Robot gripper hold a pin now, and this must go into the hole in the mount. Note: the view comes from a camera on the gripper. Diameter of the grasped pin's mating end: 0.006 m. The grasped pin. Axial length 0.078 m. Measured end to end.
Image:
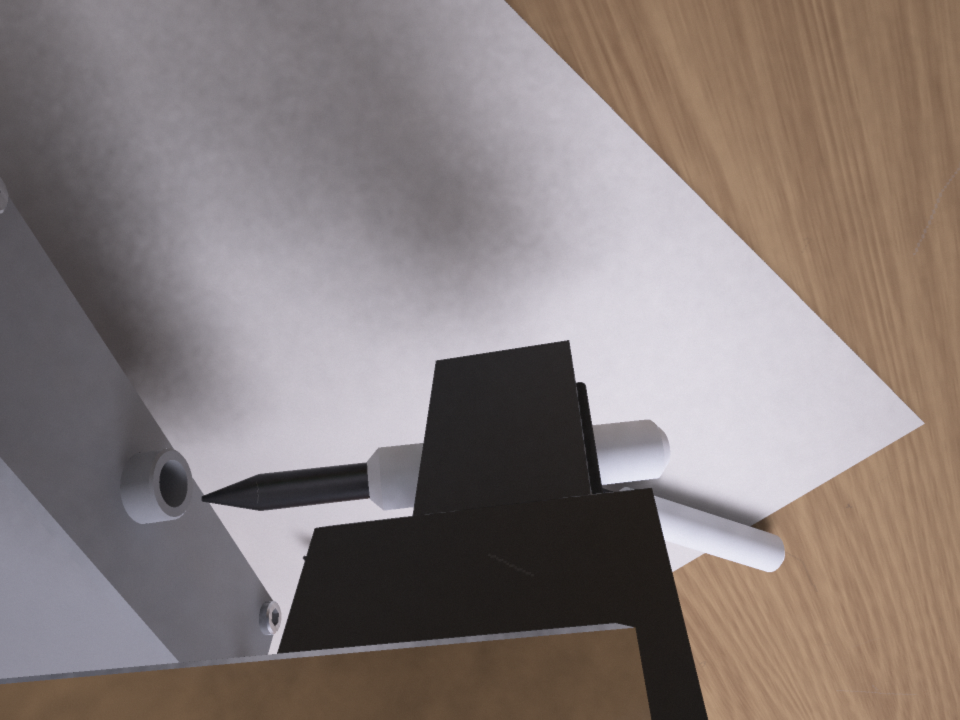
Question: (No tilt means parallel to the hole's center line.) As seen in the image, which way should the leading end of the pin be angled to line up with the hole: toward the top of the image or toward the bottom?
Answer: bottom

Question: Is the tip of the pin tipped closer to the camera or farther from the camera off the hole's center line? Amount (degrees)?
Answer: Closer, 16 degrees

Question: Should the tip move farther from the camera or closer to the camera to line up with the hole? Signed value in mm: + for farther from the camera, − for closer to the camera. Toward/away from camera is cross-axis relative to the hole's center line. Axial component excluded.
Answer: -2.3

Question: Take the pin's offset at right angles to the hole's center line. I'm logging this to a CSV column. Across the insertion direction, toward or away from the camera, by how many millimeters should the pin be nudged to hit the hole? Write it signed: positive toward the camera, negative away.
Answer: 2.3

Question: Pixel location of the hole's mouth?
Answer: (173, 483)

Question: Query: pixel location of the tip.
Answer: (202, 498)

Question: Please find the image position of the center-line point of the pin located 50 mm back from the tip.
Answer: (508, 464)

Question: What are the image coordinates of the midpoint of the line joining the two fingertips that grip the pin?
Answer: (525, 449)

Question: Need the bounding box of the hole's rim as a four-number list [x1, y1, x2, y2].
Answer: [159, 460, 187, 507]

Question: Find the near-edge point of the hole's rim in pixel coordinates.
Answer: (159, 485)

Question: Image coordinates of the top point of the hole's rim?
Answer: (172, 459)

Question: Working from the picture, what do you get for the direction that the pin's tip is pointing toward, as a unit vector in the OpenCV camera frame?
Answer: [-0.99, 0.09, -0.14]

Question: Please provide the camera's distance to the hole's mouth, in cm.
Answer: 11.6 cm

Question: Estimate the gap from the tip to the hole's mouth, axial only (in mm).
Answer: 3.1 mm

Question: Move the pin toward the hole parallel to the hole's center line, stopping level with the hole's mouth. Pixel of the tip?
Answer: (184, 501)
